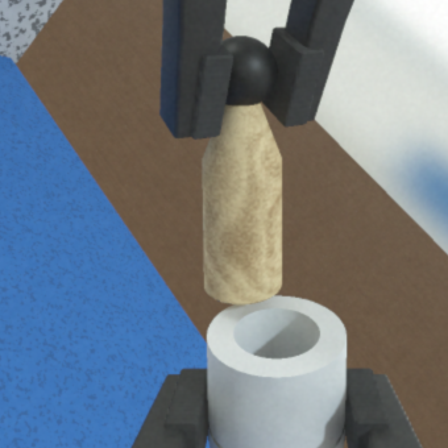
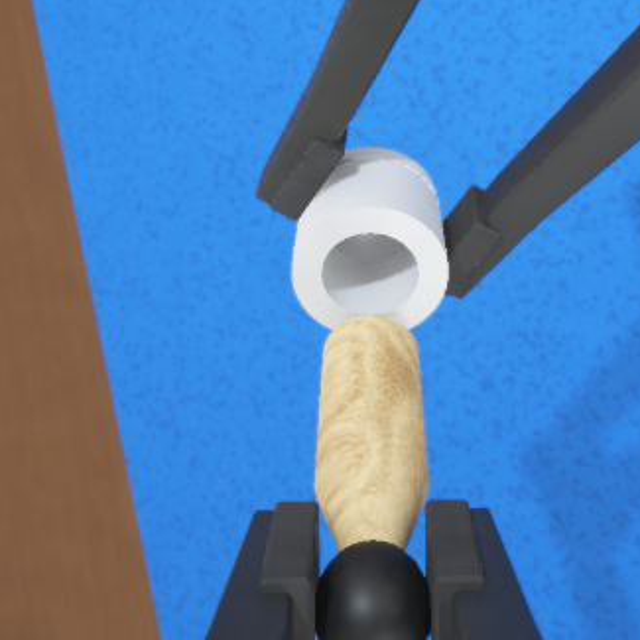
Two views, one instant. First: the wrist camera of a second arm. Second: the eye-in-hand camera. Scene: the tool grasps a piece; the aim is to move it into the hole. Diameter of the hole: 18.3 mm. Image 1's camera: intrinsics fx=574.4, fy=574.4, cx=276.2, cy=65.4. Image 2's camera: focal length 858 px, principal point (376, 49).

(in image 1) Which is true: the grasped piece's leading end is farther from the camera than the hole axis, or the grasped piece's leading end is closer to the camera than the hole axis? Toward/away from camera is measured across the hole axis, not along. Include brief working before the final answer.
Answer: Image 1: leading end at (243, 285), hole at (276, 331)
Image 2: leading end at (370, 352), hole at (370, 274)
Let g be the gap along the axis, d the offset away from image 1's camera, and s the offset to the right in image 1
s ≈ -7.3 mm
In image 1 it looks 9.7 mm out along the axis: 0.85 g + 0.53 d + 0.02 s = 9.7
In image 2 it looks 0.0 mm across the axis (right is positive): -0.49 d - 0.87 s = 0.0
Solving: g = 3.5 mm, d = 13.0 mm
=> farther
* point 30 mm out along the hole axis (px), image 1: (276, 193)
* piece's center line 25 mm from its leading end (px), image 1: (242, 180)
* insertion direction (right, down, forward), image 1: [0.00, 0.99, 0.12]
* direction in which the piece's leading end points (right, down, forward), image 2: [-0.01, -0.36, 0.93]
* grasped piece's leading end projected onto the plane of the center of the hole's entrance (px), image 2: (370, 339)
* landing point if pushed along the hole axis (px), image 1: (243, 299)
